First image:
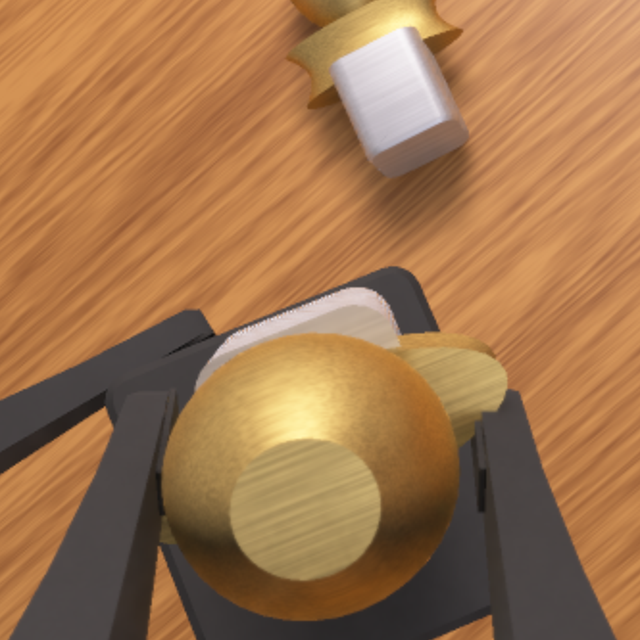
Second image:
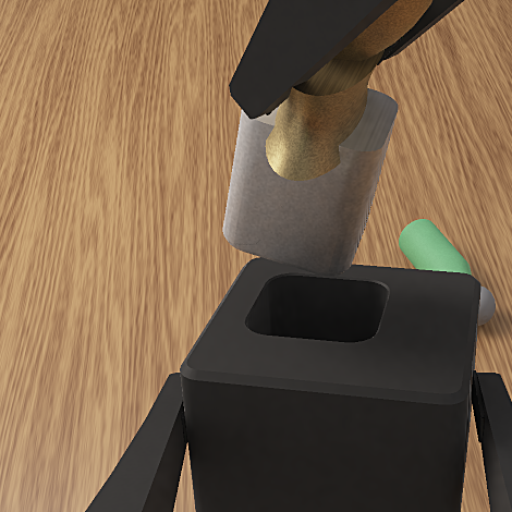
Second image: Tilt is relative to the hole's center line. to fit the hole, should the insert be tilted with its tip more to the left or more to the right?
right
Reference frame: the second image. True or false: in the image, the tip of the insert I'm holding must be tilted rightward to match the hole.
True
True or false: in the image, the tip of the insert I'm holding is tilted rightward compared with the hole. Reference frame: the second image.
False
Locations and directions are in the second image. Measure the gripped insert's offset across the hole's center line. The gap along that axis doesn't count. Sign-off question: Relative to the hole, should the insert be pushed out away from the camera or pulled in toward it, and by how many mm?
In toward the camera, 2.1 mm
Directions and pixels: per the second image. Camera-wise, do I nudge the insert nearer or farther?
nearer
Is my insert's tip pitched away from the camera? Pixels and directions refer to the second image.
Yes.
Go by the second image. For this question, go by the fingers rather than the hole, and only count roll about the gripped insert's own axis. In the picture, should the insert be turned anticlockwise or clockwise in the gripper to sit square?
clockwise
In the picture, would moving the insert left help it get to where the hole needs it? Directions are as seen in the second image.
No
